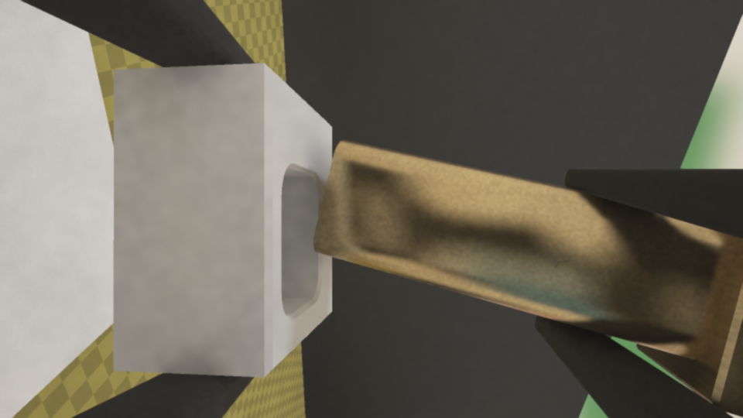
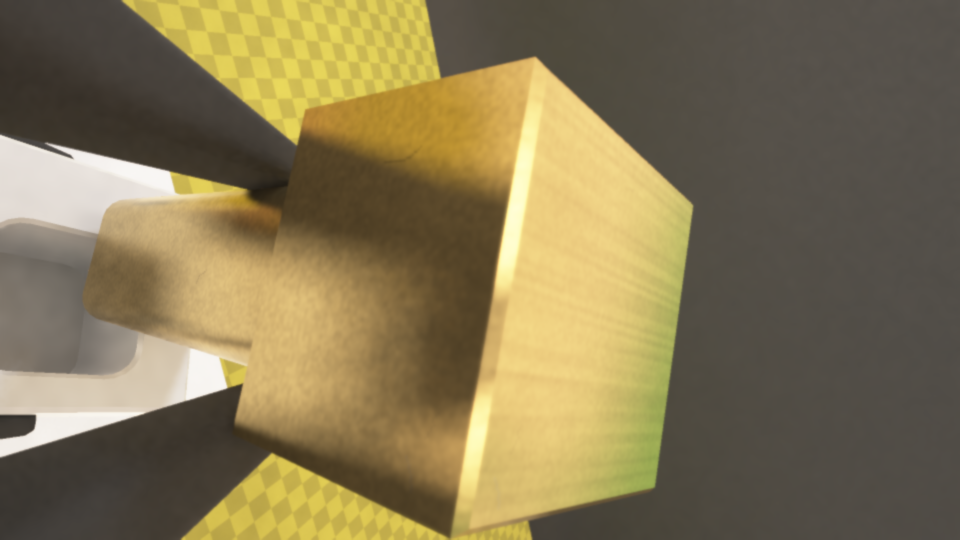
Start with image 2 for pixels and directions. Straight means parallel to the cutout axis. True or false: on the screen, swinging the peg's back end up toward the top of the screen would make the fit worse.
False
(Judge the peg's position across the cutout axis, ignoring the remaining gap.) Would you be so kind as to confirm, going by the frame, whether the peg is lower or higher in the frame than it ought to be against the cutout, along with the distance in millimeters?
Higher, 2 mm
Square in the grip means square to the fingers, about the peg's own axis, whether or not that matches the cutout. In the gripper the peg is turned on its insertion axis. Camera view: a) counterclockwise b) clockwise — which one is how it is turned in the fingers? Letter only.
b
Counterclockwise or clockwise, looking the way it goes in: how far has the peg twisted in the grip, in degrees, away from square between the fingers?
clockwise, 12.9 degrees
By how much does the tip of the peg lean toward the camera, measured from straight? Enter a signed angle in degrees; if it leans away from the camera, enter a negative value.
-12.7°
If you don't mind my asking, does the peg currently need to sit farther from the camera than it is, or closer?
closer
